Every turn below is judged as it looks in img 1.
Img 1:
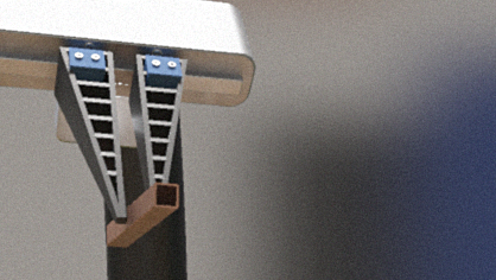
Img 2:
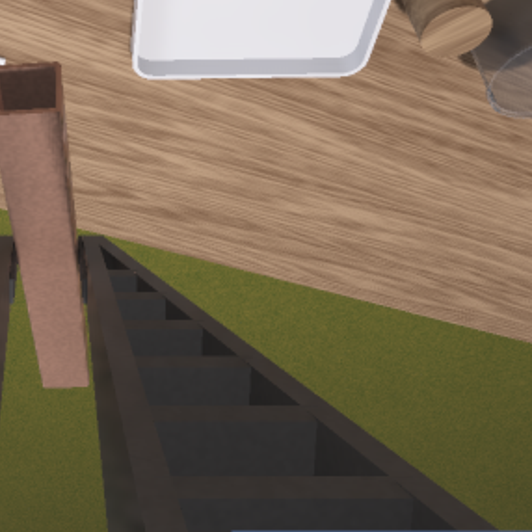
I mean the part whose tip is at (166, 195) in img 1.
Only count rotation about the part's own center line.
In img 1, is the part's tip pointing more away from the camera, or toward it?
toward

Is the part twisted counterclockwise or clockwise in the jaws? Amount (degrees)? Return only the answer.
0°
